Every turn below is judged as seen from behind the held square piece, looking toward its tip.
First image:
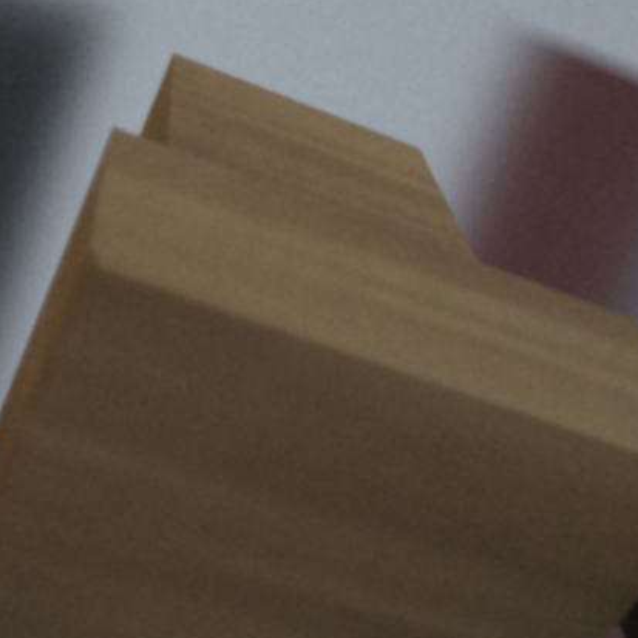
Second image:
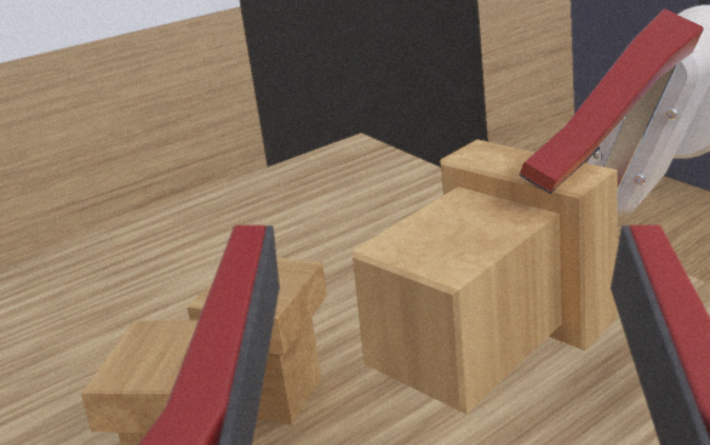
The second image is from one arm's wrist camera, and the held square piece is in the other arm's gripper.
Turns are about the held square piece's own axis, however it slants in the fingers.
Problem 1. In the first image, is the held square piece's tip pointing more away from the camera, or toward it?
Away

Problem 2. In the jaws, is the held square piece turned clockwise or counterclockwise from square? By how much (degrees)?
22 degrees clockwise
